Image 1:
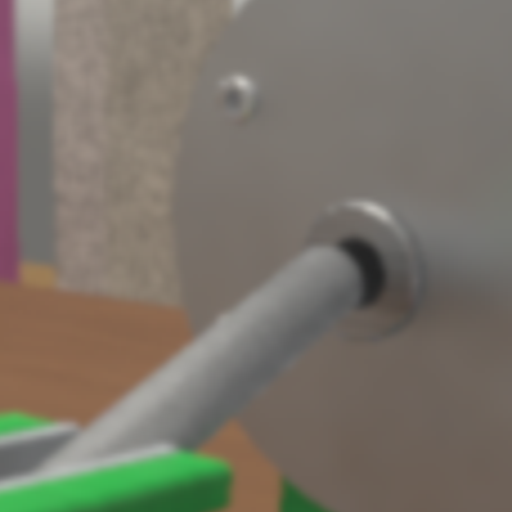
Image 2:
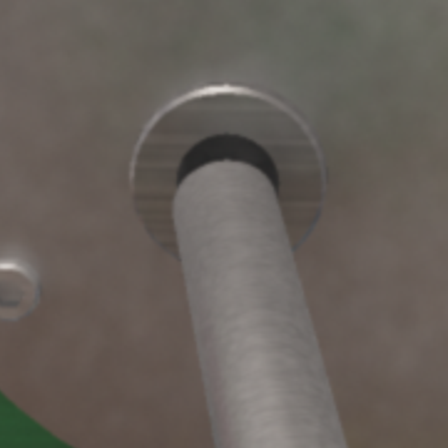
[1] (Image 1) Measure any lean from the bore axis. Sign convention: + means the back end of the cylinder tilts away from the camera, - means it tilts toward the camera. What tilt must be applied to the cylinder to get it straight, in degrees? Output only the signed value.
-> +6

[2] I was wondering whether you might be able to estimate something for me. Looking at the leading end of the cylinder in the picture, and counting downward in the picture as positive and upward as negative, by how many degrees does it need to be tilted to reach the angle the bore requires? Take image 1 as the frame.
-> +15°

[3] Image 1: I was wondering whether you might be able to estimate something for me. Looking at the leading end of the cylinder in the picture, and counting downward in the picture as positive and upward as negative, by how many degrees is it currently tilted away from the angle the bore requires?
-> -15°

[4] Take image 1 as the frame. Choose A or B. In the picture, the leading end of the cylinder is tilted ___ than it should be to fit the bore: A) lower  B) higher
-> B
